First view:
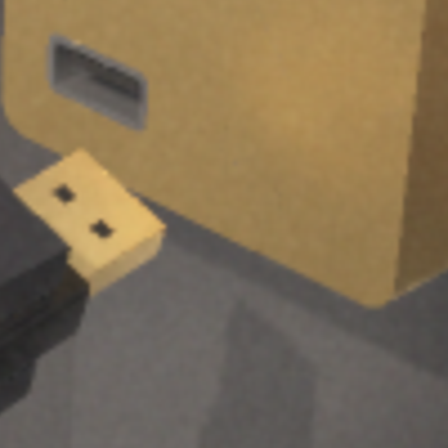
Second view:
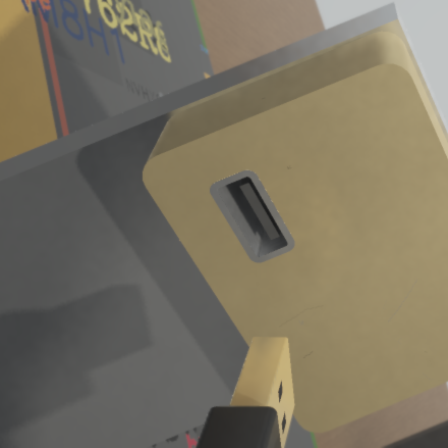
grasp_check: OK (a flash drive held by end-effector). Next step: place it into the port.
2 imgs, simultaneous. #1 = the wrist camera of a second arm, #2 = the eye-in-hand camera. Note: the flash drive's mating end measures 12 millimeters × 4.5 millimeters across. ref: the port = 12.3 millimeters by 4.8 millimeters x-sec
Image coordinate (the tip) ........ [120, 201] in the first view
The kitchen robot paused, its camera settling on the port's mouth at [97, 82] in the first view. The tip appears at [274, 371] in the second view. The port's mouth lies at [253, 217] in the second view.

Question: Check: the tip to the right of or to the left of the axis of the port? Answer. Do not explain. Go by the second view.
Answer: Right
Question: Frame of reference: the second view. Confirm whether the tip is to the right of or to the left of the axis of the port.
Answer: Right
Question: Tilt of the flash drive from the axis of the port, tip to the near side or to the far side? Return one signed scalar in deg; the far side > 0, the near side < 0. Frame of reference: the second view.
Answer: -4
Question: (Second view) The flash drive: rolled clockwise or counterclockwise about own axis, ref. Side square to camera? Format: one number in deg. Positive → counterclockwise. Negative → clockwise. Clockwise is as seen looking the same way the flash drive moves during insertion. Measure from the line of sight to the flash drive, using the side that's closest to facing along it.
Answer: 17
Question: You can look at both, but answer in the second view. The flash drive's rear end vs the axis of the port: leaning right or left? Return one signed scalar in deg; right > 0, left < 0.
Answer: -8
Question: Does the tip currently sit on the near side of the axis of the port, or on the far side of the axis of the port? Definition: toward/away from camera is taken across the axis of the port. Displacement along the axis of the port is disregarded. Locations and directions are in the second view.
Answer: Far side
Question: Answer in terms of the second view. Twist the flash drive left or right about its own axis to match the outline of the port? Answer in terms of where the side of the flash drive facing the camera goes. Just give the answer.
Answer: Left
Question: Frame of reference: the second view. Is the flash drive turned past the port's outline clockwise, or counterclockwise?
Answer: clockwise
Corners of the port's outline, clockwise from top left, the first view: [55, 41], [141, 81], [139, 123], [54, 82]
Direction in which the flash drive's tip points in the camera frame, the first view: [0.66, -0.48, 0.57]
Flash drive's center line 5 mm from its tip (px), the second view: [265, 402]
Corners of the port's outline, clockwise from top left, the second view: [216, 188], [249, 175], [289, 244], [257, 257]
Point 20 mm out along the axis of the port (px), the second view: [233, 315]
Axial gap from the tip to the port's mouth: 12 mm
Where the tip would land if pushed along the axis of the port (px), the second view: [282, 307]
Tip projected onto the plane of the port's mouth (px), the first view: [206, 161]
